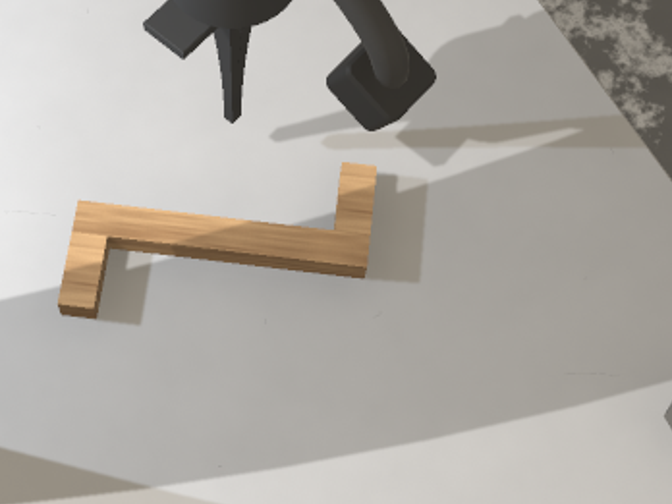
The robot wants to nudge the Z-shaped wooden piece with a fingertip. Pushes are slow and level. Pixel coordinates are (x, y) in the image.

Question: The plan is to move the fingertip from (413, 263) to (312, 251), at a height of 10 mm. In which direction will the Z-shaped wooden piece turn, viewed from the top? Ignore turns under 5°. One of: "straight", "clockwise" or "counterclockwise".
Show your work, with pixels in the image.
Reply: In the image, it goes mostly left.
The center of mass is at (221, 239).
The push's line passes through the center of mass.
Pushing left, through the center of mass, slides it with almost no turn.
Answer: straight
